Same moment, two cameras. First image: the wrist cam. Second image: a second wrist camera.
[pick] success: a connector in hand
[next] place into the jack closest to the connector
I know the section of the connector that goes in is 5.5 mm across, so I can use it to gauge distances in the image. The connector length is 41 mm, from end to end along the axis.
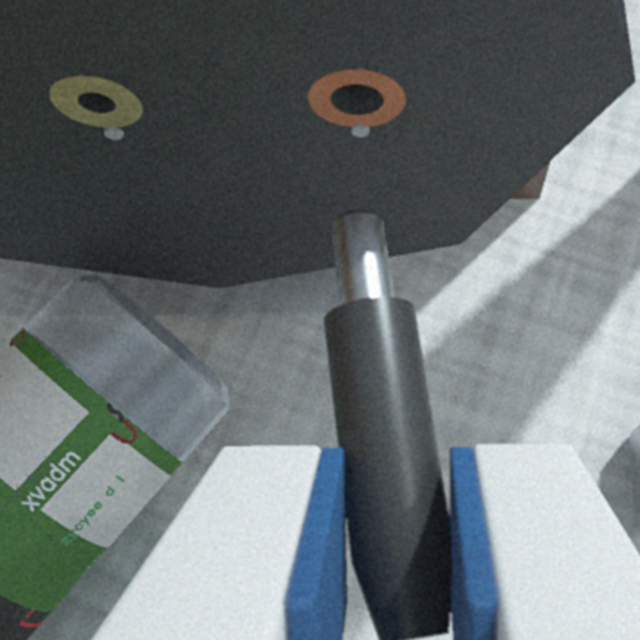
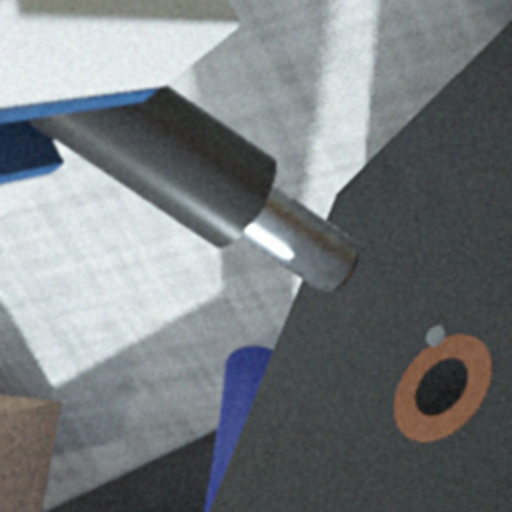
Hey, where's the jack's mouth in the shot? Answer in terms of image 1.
(357, 99)

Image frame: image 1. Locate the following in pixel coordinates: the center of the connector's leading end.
(356, 218)

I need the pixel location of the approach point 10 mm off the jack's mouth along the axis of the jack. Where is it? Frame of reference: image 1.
(355, 180)

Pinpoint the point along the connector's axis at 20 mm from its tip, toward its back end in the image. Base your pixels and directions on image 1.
(381, 401)

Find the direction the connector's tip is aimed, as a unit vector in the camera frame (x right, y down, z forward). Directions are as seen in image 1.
[-0.15, -0.90, 0.40]

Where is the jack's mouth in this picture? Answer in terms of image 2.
(441, 386)

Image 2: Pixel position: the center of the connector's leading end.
(344, 269)

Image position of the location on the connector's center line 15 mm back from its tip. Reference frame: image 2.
(206, 176)

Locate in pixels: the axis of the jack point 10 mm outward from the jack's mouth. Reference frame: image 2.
(362, 317)

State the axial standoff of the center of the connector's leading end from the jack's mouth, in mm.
12

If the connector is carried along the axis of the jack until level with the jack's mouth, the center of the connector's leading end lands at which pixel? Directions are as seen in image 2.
(440, 354)

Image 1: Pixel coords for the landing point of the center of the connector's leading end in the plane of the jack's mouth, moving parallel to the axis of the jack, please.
(358, 118)

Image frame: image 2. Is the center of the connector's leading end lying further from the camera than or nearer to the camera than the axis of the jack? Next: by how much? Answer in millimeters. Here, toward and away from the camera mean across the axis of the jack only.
3 mm further

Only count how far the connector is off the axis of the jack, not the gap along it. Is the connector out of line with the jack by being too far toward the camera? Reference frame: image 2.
No

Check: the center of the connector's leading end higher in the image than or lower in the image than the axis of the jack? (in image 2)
Higher

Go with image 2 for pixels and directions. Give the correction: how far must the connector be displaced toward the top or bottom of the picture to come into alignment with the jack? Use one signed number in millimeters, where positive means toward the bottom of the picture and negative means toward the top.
+2 mm

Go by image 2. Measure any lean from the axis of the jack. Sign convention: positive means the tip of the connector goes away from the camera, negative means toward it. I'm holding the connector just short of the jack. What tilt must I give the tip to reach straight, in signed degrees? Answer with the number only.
4.4
